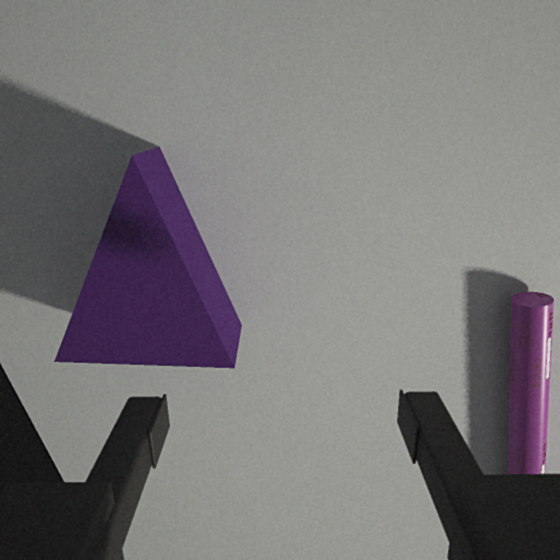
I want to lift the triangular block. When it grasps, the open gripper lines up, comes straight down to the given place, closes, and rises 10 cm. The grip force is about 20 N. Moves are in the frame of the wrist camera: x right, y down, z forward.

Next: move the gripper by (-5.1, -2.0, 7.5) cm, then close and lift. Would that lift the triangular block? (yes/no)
no

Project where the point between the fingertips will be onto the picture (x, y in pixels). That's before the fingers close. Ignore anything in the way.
(161, 314)

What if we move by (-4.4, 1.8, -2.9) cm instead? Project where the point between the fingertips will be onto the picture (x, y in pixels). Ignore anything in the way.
(73, 529)

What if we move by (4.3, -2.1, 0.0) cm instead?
(444, 328)

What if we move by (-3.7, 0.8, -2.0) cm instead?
(122, 464)

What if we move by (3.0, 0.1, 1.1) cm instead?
(386, 402)
